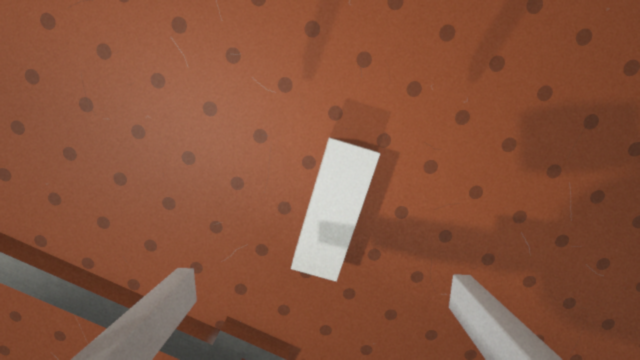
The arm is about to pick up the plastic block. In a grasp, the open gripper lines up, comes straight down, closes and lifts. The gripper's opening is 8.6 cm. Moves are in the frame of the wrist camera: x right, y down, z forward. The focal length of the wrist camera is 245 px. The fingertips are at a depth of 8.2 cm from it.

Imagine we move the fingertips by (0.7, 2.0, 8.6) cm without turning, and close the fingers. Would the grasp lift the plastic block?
Yes

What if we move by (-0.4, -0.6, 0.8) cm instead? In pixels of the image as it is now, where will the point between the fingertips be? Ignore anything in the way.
(312, 263)

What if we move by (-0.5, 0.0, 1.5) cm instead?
(310, 272)

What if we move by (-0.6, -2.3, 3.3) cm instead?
(308, 207)
